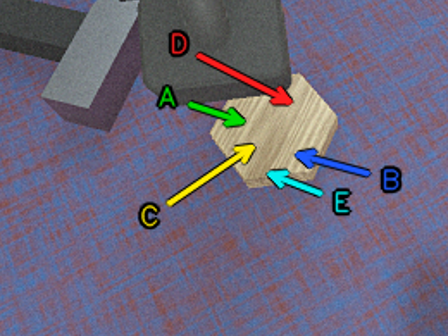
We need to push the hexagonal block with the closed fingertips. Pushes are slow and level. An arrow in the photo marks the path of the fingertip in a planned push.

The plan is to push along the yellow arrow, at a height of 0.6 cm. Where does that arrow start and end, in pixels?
From (169, 203) to (251, 147)

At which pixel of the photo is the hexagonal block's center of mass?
(275, 129)

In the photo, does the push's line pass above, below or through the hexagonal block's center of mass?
Through it

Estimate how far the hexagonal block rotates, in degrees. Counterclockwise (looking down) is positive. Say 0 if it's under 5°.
0
